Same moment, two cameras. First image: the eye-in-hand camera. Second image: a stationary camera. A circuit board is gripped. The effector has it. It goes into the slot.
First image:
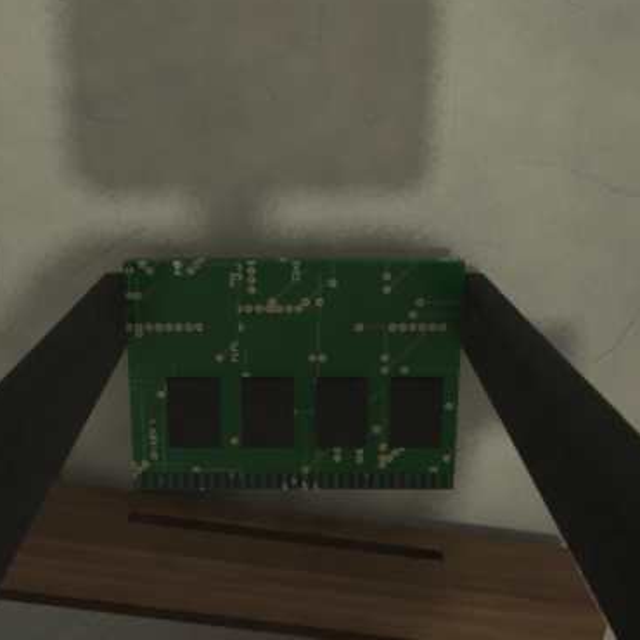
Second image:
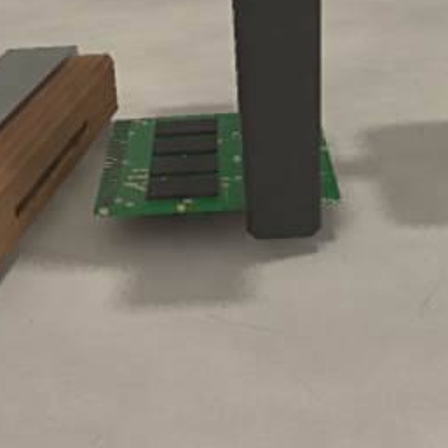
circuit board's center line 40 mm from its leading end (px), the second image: (294, 152)
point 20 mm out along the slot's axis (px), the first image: (301, 446)
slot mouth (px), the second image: (56, 165)
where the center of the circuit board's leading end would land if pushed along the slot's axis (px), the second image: (56, 164)
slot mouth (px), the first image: (286, 534)
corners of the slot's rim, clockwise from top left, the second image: (88, 119), (89, 128), (17, 220), (15, 209)
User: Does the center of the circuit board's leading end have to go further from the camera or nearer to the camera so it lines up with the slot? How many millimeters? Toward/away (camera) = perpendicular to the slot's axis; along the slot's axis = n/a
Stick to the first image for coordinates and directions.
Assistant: 0 mm
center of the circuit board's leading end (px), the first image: (294, 487)
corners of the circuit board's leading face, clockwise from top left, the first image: (142, 484), (446, 484), (448, 490), (139, 490)
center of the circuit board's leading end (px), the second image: (105, 163)
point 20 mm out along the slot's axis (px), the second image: (146, 162)
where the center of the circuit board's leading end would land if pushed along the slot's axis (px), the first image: (286, 534)
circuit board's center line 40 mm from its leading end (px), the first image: (294, 295)
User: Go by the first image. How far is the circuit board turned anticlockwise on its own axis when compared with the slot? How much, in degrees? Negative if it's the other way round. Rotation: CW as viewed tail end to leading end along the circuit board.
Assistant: 0.0
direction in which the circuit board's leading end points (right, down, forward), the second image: [-0.99, 0.05, 0.11]
